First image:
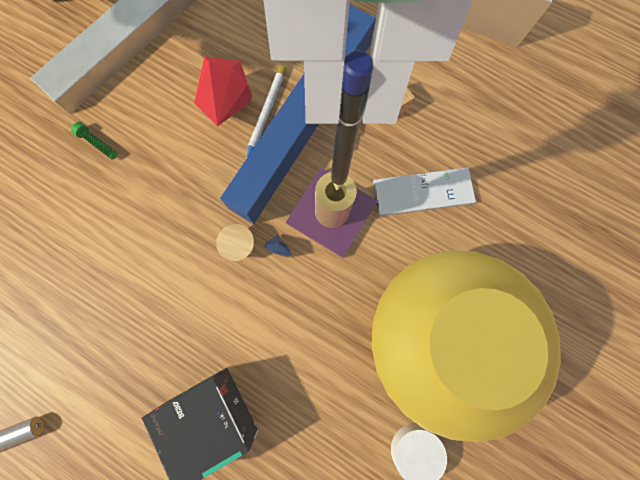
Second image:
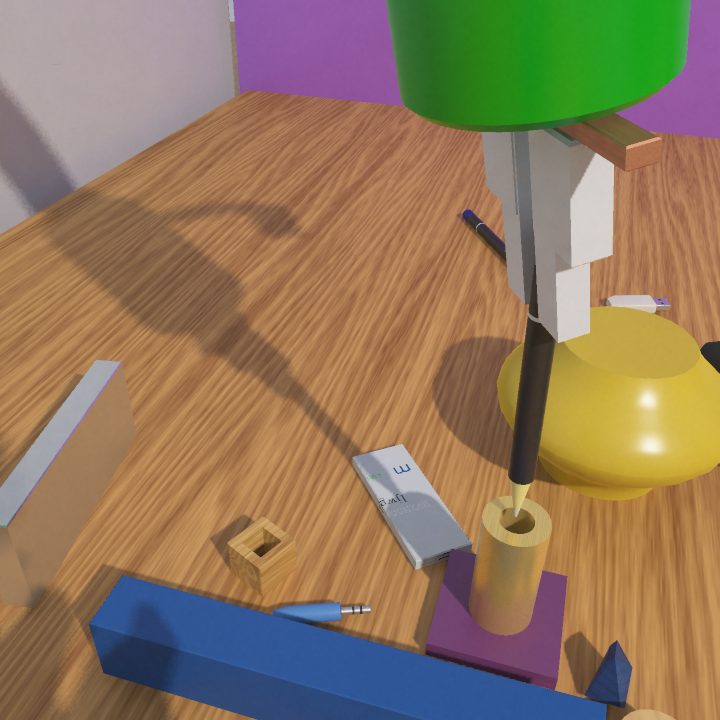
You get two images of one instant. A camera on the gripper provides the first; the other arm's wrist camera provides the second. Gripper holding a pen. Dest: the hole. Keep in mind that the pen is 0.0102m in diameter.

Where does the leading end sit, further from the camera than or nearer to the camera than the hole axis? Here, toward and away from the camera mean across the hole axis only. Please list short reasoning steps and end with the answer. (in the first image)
The first image: leading end at (336, 189), hole at (335, 191)
The second image: leading end at (515, 515), hole at (516, 520)
Let g be the gap along the axis, d the offset away from the first image's camera, and s the offset to the right in the first image
s ≈ 0.5 mm
In the first image it looks 1.2 mm out along the axis: 0.3 g + 0.95 d = 1.2
In the second image it looks 1.6 mm out along the axis: 0.71 g - 0.26 d + 0.66 s = 1.6
Solving: g = 2.0 mm, d = 0.6 mm
Final answer: further
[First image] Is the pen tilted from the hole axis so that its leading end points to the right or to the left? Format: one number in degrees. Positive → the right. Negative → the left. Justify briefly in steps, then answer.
Leading end at (336, 189)
50 mm back along its center line: (342, 158)
If it were straight, that would be at (342, 161)
The difference has a component of 0.7 px to the left
At about 1.85 px/mm, that's 0.7 / 1.85 = 0.4 mm
Its upper end leans asin(0.4 / 50) = 0° that way
Final answer: 0
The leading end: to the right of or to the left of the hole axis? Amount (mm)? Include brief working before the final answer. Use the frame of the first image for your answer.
Leading end at (336, 189), hole at (335, 191)
Gap along the axis ≈ 2.0 mm
Pushed straight in, it lands at (336, 190)
Its miss has a component of 0.8 px to the right
Scale that way ≈ 1.49 px/mm
Offset = 0.8 / 1.49 = 0.5 mm
Final answer: right, 0.5 mm
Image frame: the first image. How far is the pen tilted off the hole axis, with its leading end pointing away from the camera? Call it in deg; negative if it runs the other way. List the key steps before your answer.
Leading end at (336, 189)
50 mm back along its center line: (342, 158)
If it were straight, that would be at (342, 161)
The difference has a component of 3.3 px further from the camera
At about 1.75 px/mm, that's 3.3 / 1.75 = 1.9 mm
Its upper end leans asin(1.9 / 50) = 2° that way, so its leading end points nearer to the camera
Final answer: -2
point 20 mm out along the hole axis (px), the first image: (337, 181)
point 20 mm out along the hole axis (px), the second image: (523, 483)
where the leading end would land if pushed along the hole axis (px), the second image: (515, 519)
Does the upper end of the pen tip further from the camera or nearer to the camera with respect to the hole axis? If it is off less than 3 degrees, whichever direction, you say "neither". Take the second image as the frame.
neither
